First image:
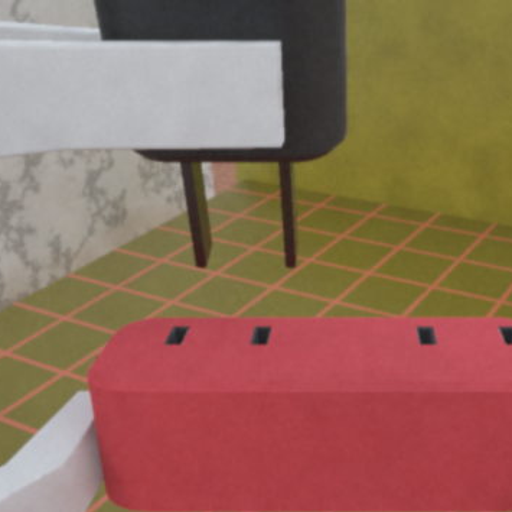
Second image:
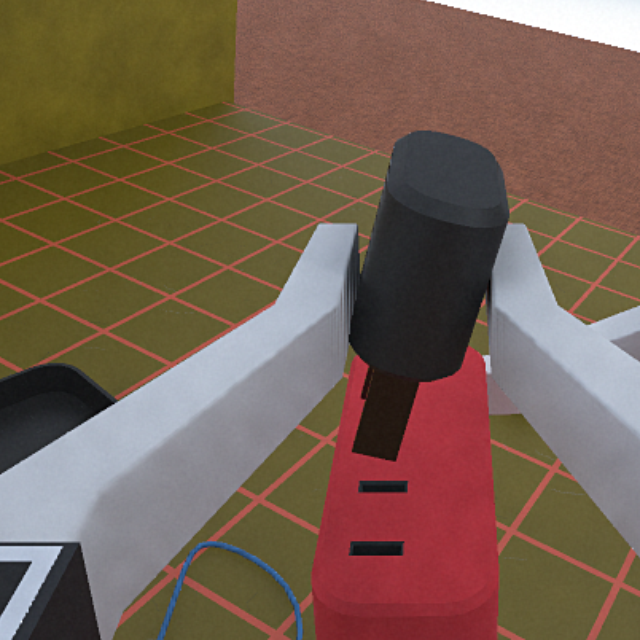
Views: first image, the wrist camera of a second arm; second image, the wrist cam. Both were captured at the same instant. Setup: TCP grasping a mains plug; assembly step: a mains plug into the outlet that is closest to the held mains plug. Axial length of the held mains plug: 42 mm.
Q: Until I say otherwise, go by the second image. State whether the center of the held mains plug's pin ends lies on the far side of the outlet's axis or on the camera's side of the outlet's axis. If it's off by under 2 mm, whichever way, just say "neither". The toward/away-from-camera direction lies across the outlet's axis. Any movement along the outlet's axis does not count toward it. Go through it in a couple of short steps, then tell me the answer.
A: The second image: tip at (377,427), outlet at (380,516)
The first image: tip at (248,257), outlet at (219,335)
Let g be the gap along the axis, d the offset away from the second image's camera, and s the offset to the right in the second image
s ≈ 0.1 mm
In the second image it looks 12.3 mm out along the axis: 0.74 g + 0.67 d = 12.3
In the first image it looks 5.1 mm across the axis (right is positive): 1.0 d - 0.08 s = 5.1
Solving: g = 12.0 mm, d = 5.1 mm
Answer: far side

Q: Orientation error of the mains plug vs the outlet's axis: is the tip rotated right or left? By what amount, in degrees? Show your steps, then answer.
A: Tip at (377,427)
30 mm back along its center line: (428,248)
If it were straight, that would be at (370,241)
The difference has a component of 58.1 px right
At about 7.52 px/mm, that's 58.1 / 7.52 = 7.7 mm
Its tail end leans asin(7.7 / 30) = 15° that way, so its tip points left
Answer: left, 15 deg

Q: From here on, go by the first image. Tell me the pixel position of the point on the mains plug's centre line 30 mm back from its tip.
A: (226,41)

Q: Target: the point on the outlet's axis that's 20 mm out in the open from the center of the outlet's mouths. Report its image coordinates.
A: (208,202)

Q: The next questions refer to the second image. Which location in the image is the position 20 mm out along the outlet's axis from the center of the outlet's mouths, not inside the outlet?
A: (375,401)

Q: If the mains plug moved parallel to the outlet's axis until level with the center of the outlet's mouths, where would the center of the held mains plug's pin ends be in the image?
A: (379,492)

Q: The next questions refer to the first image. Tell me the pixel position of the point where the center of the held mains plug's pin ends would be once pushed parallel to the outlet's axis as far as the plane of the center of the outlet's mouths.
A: (253,334)
